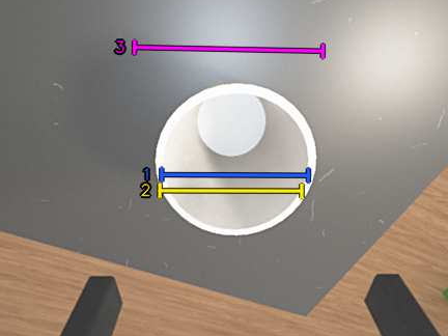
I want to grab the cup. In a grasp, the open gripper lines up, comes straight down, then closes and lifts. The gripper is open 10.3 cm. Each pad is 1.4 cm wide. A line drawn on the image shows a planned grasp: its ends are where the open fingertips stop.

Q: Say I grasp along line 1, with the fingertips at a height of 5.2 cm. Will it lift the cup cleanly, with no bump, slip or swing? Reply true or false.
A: true
